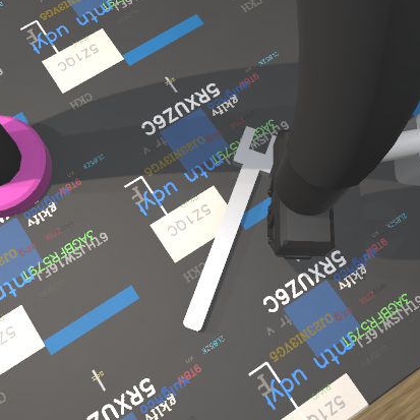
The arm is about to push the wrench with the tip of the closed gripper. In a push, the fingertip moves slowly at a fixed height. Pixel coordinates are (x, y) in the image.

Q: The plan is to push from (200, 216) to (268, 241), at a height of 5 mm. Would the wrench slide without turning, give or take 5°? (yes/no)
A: no
